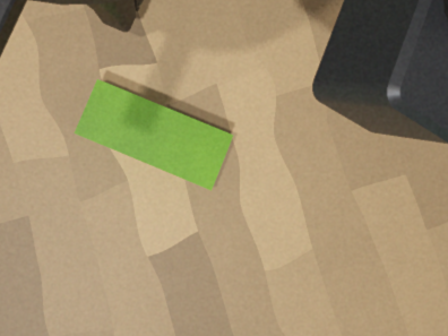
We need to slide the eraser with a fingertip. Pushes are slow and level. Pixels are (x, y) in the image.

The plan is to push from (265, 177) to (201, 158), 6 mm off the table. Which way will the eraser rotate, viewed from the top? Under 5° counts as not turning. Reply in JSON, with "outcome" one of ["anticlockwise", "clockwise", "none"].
{"outcome": "none"}
